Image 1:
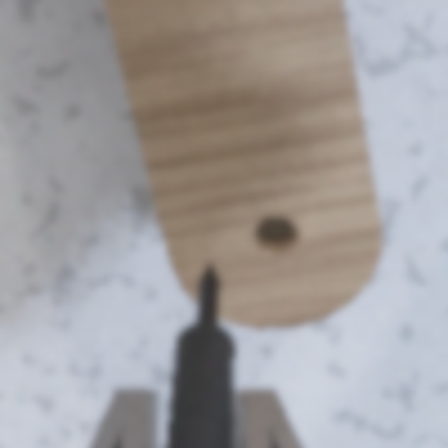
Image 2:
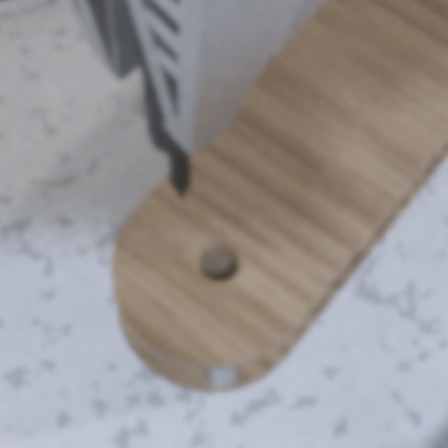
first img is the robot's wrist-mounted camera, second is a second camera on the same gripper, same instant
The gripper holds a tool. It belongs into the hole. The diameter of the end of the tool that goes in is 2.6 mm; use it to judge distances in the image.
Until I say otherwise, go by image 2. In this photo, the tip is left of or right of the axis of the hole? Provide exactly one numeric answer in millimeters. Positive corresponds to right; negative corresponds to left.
-4.6
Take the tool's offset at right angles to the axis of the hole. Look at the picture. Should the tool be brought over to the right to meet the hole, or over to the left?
right
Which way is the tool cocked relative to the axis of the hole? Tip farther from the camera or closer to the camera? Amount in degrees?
3° closer
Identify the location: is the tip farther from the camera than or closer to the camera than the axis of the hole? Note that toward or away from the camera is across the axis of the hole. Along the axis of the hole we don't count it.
farther
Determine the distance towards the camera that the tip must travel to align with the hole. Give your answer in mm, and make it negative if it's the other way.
6.1
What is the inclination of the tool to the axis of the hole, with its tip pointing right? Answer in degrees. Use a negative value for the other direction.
1
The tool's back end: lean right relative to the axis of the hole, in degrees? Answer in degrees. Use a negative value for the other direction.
-1
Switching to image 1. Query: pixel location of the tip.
(210, 263)
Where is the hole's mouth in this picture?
(275, 235)
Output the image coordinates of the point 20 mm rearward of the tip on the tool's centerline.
(203, 372)
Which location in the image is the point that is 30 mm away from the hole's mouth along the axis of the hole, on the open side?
(289, 402)
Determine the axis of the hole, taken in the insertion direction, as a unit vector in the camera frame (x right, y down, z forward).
[0.00, -0.48, 0.88]
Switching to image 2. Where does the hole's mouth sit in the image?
(219, 261)
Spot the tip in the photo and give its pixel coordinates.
(182, 197)
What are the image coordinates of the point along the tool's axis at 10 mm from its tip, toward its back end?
(179, 155)
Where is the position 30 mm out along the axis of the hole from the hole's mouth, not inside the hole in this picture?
(222, 147)
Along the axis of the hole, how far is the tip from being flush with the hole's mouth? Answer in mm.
6.1 mm
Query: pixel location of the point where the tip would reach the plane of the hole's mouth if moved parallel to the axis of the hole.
(182, 218)
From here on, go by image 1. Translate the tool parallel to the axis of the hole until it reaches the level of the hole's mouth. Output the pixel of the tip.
(210, 233)
